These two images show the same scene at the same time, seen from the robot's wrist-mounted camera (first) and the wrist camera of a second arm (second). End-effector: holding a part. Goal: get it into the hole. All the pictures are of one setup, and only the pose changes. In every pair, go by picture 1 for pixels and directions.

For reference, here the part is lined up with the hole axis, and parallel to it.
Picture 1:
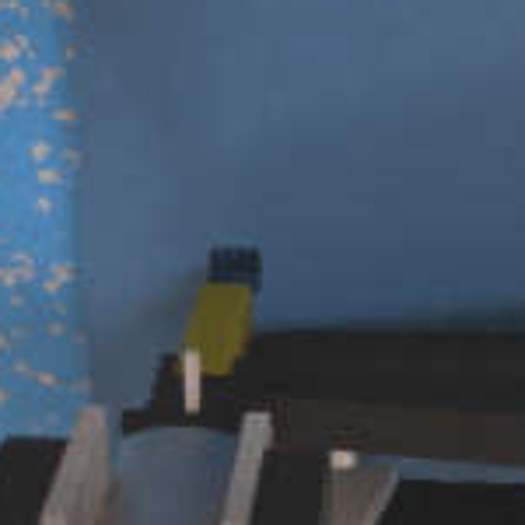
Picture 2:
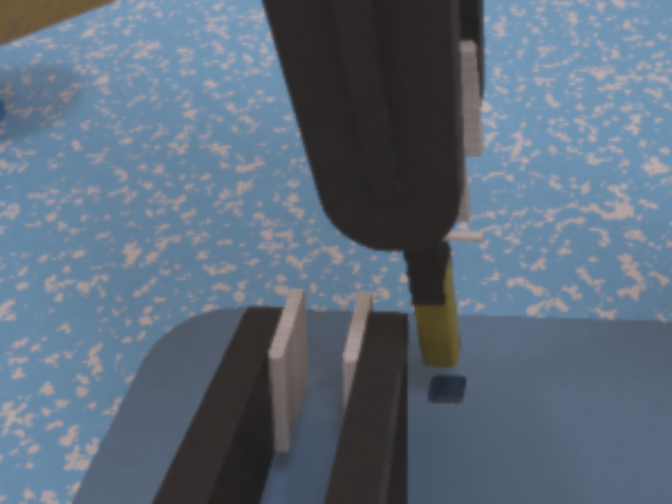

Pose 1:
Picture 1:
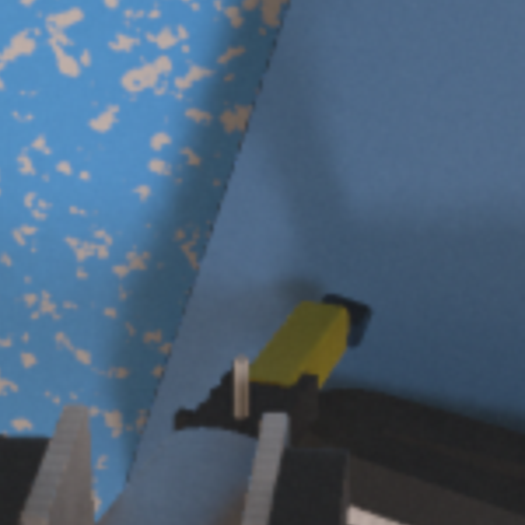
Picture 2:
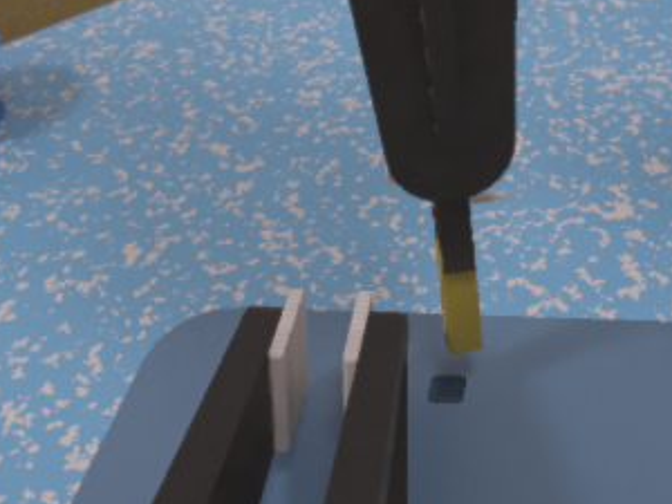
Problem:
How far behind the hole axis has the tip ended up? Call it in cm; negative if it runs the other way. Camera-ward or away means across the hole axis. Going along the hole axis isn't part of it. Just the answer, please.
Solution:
-0.32
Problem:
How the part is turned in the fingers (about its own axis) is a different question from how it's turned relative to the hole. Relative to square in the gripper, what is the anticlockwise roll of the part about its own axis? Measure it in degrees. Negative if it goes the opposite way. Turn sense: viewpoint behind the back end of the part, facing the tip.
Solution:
0
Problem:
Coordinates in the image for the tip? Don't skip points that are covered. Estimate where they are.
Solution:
[323, 326]
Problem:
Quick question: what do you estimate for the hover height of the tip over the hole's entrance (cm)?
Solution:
0.73 cm
